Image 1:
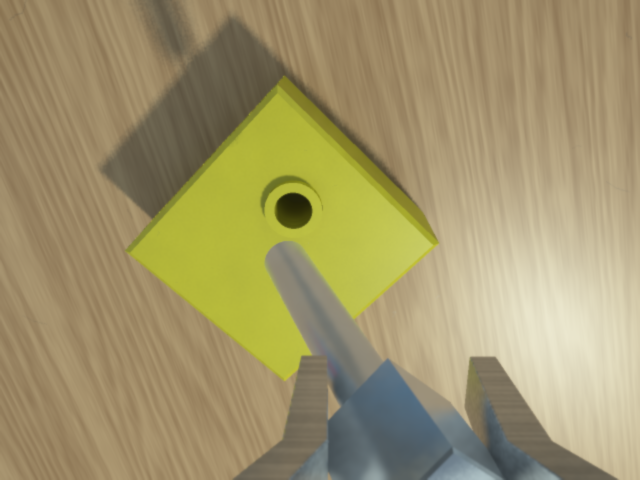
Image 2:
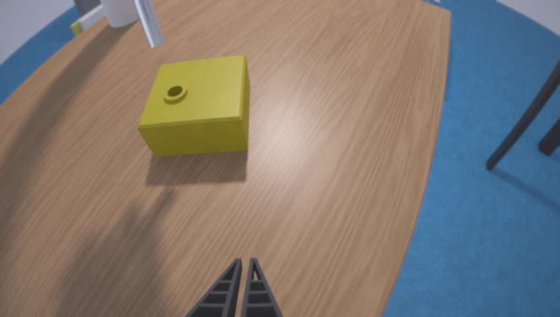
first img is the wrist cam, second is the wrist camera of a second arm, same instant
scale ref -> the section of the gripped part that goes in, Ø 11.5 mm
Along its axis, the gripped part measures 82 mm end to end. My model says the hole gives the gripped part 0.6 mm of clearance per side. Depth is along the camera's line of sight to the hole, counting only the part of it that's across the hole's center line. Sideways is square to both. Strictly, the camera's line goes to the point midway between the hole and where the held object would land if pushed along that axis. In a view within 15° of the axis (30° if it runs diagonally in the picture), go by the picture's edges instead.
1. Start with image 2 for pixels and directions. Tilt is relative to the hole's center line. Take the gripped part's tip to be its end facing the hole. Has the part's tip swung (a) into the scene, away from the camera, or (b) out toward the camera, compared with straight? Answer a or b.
b
